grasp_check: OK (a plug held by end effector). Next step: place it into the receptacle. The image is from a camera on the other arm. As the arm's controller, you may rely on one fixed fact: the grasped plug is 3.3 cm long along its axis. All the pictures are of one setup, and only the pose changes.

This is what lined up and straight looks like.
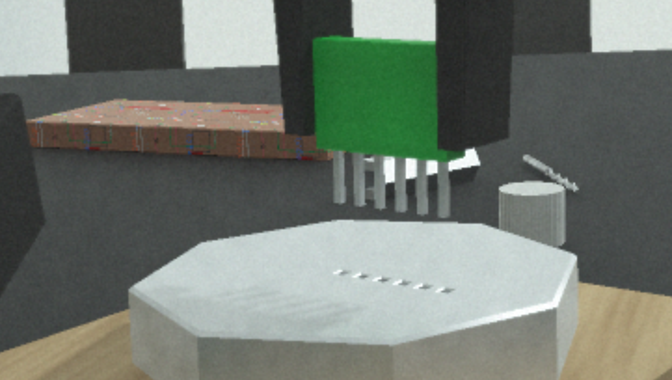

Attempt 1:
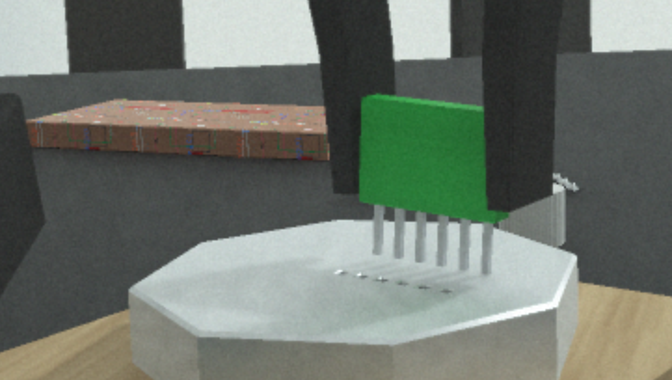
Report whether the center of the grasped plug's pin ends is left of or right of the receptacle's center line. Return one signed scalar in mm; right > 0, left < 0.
8
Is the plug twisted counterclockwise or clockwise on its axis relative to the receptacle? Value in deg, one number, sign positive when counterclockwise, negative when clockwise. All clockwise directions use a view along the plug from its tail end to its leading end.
5.6
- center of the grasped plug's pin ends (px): (430,263)
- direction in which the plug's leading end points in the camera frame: [-0.04, 0.99, 0.15]

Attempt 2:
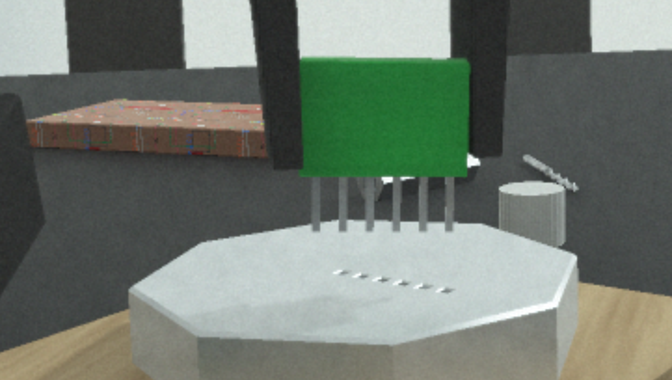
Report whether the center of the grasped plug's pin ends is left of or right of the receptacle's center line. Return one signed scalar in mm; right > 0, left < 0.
-2
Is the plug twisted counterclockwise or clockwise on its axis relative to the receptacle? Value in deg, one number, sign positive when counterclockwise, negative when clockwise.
37.9
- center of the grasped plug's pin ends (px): (382,230)
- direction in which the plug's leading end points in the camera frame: [-0.03, 0.98, 0.17]

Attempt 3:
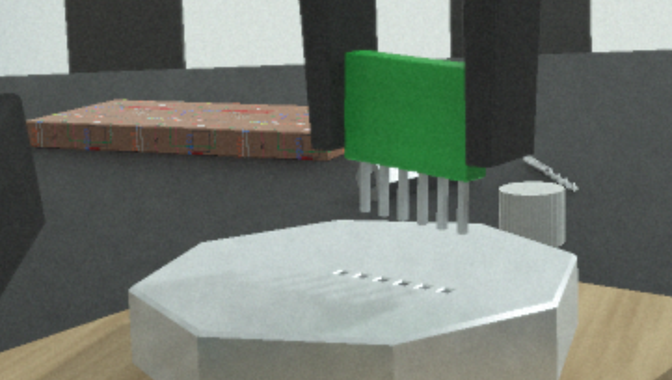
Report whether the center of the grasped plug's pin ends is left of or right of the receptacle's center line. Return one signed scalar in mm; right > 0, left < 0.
4
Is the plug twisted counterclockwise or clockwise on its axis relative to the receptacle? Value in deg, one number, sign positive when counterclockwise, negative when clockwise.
-4.0
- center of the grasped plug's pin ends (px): (412,222)
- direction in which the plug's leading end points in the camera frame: [-0.02, 0.98, 0.18]

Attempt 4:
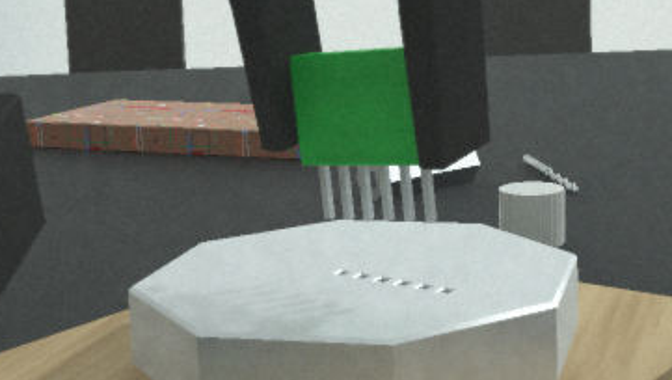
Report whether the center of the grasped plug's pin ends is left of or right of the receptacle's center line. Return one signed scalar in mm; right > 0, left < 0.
-2
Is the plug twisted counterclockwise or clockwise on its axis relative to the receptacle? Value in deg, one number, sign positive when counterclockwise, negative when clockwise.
-1.1
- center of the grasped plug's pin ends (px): (379,219)
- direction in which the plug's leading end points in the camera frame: [0.10, 0.99, 0.10]
